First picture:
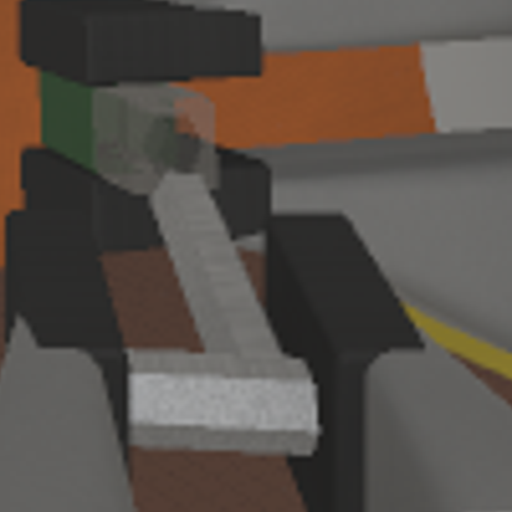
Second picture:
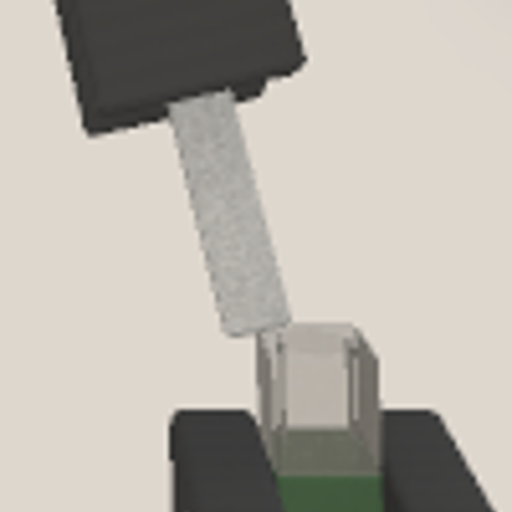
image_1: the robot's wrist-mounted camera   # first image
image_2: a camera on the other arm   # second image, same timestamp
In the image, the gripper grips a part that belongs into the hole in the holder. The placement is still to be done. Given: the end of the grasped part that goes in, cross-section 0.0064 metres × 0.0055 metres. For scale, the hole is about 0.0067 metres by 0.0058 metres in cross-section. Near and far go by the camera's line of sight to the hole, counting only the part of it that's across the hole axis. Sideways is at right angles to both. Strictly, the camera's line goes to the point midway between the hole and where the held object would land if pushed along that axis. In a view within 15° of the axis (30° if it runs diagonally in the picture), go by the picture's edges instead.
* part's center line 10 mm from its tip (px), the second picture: (226, 206)
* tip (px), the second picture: (258, 330)
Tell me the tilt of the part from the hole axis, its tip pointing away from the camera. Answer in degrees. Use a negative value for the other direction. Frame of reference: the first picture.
9
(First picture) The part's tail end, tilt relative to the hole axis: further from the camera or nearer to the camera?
nearer
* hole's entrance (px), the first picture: (172, 145)
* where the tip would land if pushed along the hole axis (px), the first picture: (176, 197)
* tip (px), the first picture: (181, 199)
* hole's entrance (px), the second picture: (315, 342)
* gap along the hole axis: 1 mm
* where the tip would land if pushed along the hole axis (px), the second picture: (259, 343)
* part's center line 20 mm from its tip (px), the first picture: (227, 311)
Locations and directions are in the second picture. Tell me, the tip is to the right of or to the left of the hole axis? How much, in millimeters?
5 mm left
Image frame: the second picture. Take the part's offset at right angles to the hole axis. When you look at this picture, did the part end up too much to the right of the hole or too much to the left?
left
